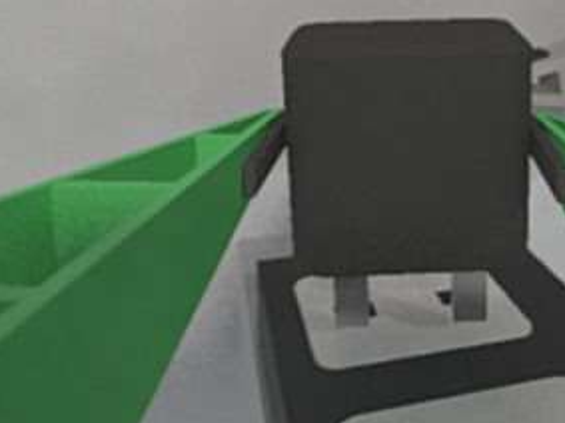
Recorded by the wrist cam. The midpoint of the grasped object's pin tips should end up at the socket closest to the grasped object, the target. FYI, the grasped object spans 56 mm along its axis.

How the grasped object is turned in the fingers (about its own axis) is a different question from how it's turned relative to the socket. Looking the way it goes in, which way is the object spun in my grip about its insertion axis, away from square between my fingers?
Counterclockwise
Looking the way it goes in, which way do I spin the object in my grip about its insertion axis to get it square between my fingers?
Clockwise
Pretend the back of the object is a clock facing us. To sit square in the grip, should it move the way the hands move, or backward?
It should move the way the hands move, 3°.
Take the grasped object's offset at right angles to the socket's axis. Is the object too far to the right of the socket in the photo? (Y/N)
Y
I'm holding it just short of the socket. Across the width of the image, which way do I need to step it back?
To the left.
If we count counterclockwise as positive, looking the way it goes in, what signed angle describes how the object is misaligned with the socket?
-14°
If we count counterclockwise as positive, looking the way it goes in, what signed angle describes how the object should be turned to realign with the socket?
14°
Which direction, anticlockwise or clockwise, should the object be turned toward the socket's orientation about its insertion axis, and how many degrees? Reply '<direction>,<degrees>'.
anticlockwise,14
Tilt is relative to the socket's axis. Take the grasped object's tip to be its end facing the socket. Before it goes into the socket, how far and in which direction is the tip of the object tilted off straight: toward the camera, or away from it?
3° away from the camera
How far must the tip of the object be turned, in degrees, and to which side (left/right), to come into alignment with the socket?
2 degrees, left
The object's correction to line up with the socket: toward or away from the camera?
Away
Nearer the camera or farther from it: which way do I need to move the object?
Farther from it.
